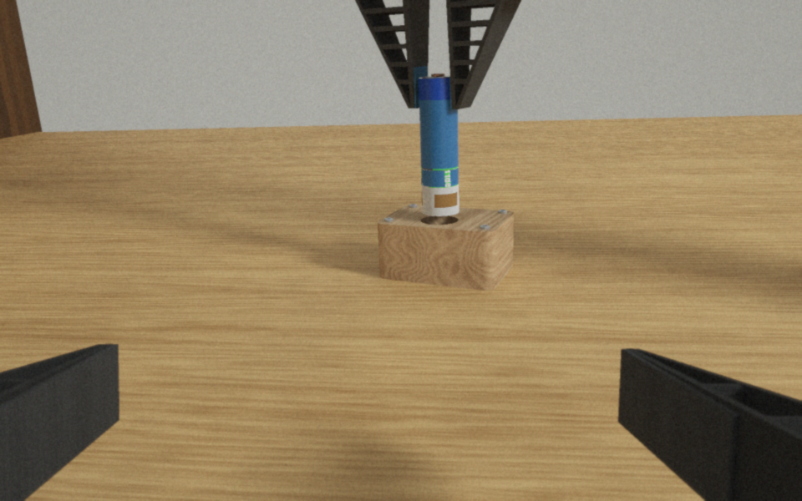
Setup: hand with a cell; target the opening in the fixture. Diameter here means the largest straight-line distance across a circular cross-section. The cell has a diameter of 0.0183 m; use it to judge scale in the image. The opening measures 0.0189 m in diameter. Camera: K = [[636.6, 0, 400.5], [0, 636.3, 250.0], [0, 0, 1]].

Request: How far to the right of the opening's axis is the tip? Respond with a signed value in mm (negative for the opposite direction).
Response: 1
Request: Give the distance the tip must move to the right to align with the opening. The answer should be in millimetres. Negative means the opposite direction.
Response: -1
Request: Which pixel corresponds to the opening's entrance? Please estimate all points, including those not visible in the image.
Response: [439, 220]
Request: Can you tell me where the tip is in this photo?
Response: [440, 212]
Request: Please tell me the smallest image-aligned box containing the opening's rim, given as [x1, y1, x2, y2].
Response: [420, 215, 458, 225]
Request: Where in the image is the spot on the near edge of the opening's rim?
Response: [439, 225]
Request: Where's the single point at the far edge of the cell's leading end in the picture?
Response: [440, 208]
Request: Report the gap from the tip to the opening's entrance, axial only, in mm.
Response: 4 mm
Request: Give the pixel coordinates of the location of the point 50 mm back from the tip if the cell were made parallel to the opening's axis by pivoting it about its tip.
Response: [438, 109]
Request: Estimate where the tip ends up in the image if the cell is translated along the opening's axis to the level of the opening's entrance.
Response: [440, 219]
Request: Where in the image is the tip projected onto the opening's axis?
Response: [439, 212]
